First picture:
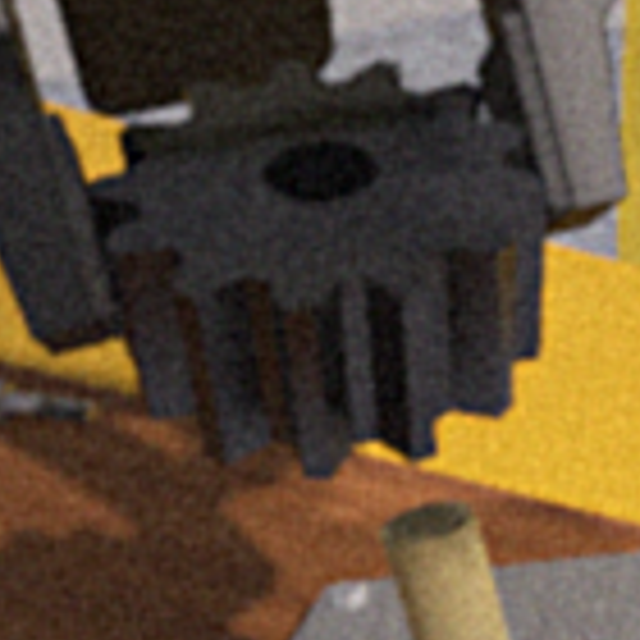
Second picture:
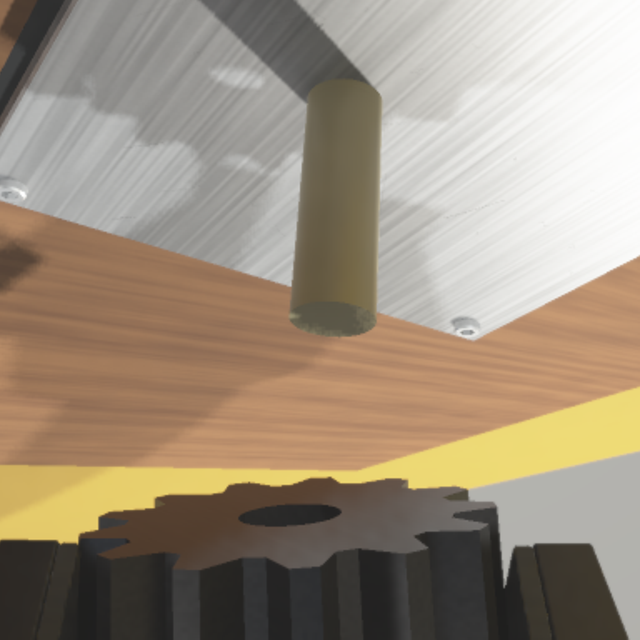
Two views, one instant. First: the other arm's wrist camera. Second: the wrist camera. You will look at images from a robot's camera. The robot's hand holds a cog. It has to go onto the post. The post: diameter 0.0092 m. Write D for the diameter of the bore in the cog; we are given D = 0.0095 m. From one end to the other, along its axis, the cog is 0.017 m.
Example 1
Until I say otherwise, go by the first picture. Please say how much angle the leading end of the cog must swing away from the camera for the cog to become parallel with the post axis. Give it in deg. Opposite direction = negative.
-23
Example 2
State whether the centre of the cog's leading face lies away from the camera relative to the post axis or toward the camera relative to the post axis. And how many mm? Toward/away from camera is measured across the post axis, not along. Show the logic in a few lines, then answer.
The first picture: leading end at [337, 335], post at [426, 522]
The second picture: leading end at [289, 514], post at [332, 319]
Let g be the gap along the axis, d the offset away from the first picture's camera, and s the offset to the right in the first picture
s ≈ -3.1 mm
In the first picture it looks 18.6 mm out along the axis: 0.92 g + 0.4 d = 18.6
In the second picture it looks 17.3 mm out along the axis: 0.92 g - 0.39 d + 0.04 s = 17.3
Solving: g = 19.6 mm, d = 1.5 mm
=> away, 1.5 mm
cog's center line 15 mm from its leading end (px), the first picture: [322, 194]
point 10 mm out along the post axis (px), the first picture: [399, 427]
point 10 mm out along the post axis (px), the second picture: [327, 416]
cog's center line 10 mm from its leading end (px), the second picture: [295, 636]
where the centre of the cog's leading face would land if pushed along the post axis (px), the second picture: [305, 310]
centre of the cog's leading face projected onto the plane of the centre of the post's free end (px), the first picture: [393, 524]
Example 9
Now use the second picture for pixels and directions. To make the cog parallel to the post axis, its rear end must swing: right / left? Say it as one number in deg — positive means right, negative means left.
-7
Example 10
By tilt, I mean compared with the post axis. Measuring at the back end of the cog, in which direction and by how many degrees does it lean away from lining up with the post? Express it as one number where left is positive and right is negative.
-7°
